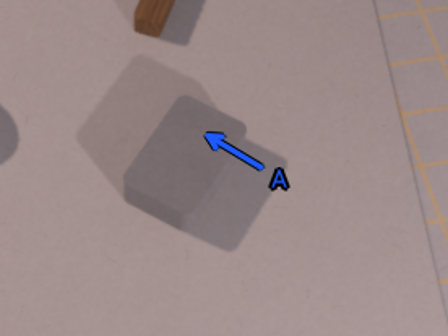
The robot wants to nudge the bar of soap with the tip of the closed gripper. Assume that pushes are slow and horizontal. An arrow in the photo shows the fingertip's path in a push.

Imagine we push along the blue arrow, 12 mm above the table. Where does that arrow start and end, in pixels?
From [260, 167] to [208, 135]

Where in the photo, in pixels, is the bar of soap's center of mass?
[185, 162]

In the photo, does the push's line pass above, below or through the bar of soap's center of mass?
Above it

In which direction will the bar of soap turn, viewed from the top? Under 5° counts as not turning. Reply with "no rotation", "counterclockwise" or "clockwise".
counterclockwise
